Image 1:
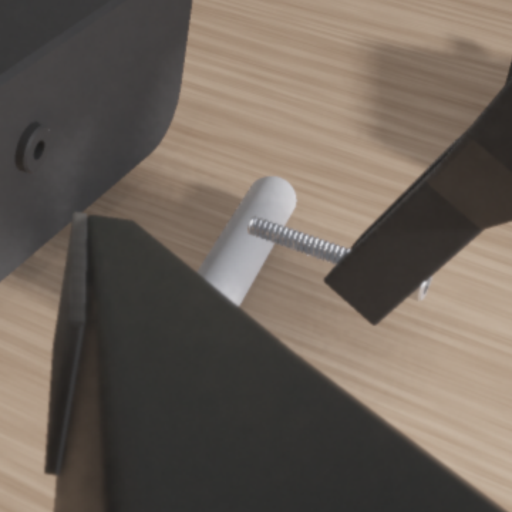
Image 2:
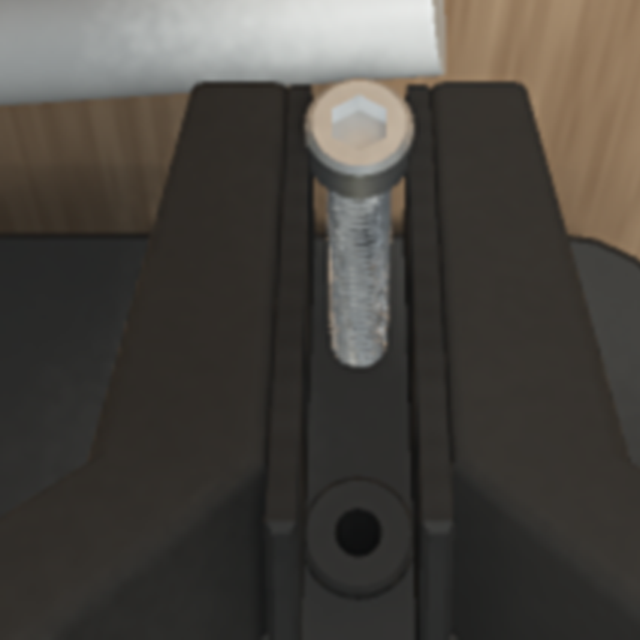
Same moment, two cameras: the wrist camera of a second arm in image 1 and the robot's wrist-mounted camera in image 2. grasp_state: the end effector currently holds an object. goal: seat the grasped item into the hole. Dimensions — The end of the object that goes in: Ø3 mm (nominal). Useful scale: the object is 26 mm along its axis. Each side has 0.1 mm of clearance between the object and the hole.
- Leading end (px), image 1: [251, 224]
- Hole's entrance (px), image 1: [39, 150]
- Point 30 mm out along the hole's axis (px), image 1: [215, 211]
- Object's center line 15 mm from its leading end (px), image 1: [350, 259]
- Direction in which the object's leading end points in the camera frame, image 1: [-0.82, -0.34, 0.47]
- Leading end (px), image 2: [359, 342]
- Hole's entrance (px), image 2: [358, 532]
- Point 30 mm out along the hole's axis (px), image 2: [358, 379]
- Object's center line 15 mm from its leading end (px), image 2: [359, 226]
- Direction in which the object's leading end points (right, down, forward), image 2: [0.00, 0.58, 0.81]
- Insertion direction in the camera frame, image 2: [0.00, 0.58, 0.81]
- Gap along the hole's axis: 35.7 mm
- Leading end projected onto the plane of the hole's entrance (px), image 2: [359, 532]
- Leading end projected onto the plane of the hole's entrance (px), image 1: [38, 150]
